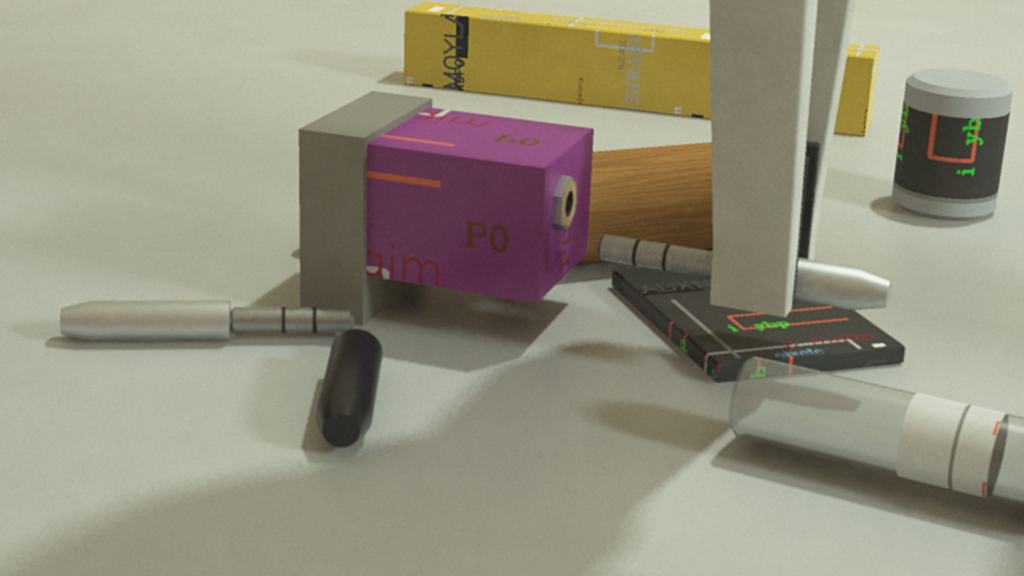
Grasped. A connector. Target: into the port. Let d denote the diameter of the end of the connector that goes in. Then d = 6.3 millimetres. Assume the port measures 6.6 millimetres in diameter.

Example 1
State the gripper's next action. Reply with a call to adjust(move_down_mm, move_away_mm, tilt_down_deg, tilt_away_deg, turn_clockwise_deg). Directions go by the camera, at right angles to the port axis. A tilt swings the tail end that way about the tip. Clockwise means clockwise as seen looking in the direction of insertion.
adjust(-9.1, -3.3, -1, 2, 0)
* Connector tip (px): [600, 246]
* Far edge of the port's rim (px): [572, 204]
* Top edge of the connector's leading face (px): [602, 237]
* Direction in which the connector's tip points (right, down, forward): [-0.93, -0.16, 0.34]
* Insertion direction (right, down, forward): [-0.94, -0.15, 0.30]
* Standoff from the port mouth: 9 mm
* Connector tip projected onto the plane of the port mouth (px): [567, 241]
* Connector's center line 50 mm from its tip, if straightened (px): [804, 277]
